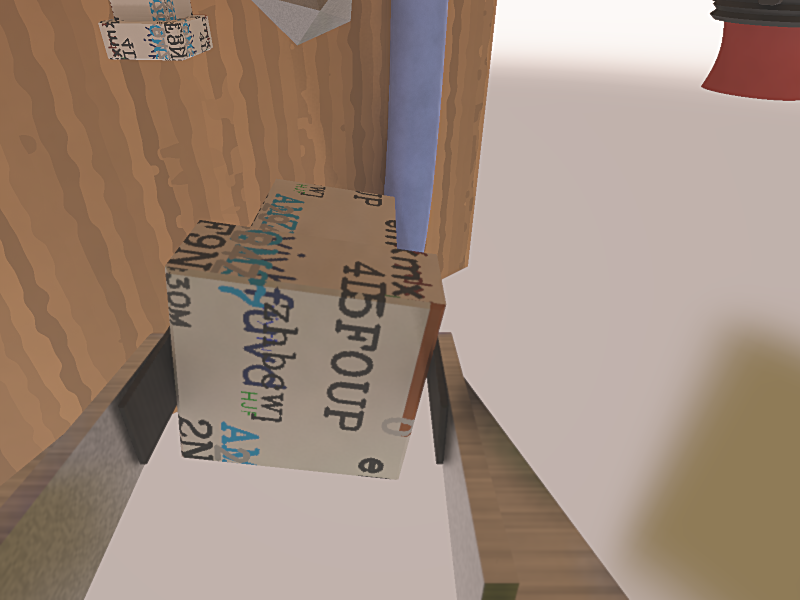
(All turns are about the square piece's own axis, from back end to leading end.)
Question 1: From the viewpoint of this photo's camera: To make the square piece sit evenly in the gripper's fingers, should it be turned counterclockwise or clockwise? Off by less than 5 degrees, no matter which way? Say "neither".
counterclockwise
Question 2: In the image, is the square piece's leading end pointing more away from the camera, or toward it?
away
